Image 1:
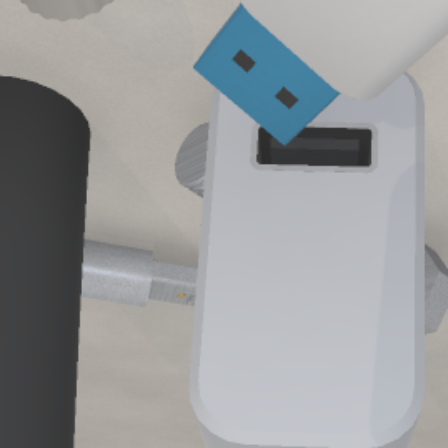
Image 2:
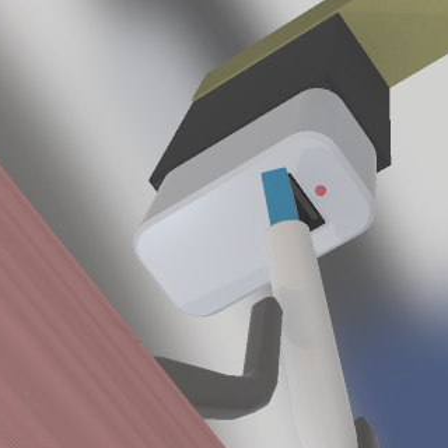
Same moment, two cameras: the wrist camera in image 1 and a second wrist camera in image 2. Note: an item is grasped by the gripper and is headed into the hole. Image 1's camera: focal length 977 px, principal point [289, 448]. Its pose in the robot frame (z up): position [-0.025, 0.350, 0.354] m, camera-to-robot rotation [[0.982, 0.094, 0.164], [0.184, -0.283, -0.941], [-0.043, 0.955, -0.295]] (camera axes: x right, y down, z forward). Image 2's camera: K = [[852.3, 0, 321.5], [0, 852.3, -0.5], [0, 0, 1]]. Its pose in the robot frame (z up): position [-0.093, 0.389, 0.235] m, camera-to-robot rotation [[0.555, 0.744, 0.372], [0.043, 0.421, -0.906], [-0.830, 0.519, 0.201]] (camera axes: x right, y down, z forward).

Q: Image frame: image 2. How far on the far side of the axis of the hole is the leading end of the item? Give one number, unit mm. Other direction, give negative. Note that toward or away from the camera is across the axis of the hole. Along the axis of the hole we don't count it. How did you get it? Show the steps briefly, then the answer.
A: Image 2: tip at [278, 188], hole at [297, 203]
Image 1: tip at [247, 94], hole at [314, 146]
Let g be the gap along the axis, d the offset away from image 2's camera, and s the offset to the right in image 2
s ≈ -4.0 mm
In image 2 it looks -1.9 mm out along the axis: 0.49 g + 0.87 d + 0.02 s = -1.9
In image 1 it looks 5.0 mm out along the axis: 0.57 g - 0.6 d + 0.56 s = 5.0
Solving: g = 6.6 mm, d = -5.8 mm
Final answer: -5.8
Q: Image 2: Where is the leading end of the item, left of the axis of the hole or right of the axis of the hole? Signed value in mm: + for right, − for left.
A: -4.0
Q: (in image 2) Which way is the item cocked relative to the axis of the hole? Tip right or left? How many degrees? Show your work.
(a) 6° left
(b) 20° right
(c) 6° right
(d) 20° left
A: Tip at [278, 188]
30 mm back along its center line: [311, 349]
If it were straight, that would be at [254, 287]
The difference has a component of 70.5 px right
At about 6.74 px/mm, that's 70.5 / 6.74 = 10.5 mm
Its rear end leans asin(10.5 / 30) = 20° that way, so its tip points left
Final answer: d
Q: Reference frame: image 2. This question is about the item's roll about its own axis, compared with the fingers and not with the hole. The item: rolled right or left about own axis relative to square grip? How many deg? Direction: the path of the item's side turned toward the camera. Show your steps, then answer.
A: Across its tip, its midline runs from [266, 191] to [290, 185]
Square in the fingers, that would run from [268, 194] to [289, 182]
So it's rolled about 25° right
Final answer: Right, 25°
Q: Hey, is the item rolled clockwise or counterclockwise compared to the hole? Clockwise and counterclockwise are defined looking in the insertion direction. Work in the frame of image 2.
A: Clockwise
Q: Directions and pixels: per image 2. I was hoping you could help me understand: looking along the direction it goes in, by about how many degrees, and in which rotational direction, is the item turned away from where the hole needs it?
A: 24° clockwise
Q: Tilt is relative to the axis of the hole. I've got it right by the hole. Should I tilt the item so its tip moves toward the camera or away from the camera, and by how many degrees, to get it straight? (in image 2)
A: Tip away from the camera, 24°
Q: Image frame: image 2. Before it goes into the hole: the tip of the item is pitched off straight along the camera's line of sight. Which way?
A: Toward the lens
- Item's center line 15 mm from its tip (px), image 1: [325, 9]
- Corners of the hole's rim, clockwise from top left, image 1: [258, 125], [372, 128], [371, 167], [256, 164]
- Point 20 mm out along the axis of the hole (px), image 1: [315, 13]
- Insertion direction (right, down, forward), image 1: [0.02, 0.30, 0.96]
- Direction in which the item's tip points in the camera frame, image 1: [-0.50, 0.21, 0.84]
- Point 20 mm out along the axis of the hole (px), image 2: [285, 263]
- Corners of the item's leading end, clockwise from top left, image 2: [260, 172], [285, 165], [295, 203], [272, 209]
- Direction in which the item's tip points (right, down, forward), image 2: [-0.20, -0.66, 0.72]
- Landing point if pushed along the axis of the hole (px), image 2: [282, 171]
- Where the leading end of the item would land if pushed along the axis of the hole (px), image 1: [251, 133]
